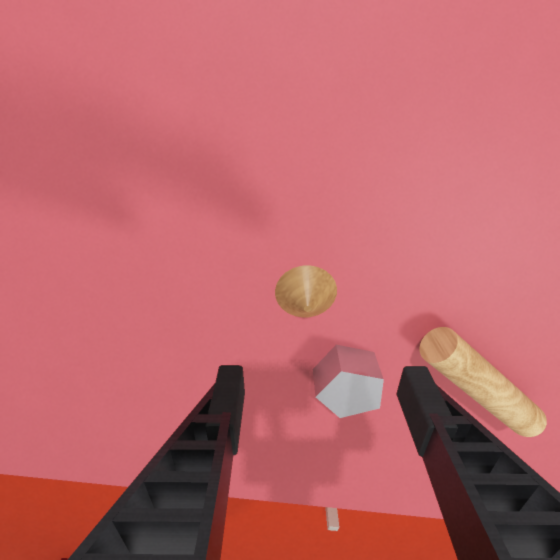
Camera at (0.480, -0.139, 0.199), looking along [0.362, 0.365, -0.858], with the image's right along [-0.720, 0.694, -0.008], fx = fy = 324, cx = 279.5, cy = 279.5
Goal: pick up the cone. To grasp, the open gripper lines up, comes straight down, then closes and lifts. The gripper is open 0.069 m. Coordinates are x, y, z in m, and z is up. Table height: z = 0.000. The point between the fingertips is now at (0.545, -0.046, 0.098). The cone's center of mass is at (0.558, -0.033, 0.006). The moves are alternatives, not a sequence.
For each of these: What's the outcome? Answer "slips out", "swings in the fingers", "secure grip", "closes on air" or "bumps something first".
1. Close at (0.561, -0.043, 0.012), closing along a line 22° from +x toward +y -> slips out
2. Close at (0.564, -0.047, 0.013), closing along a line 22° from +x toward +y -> slips out
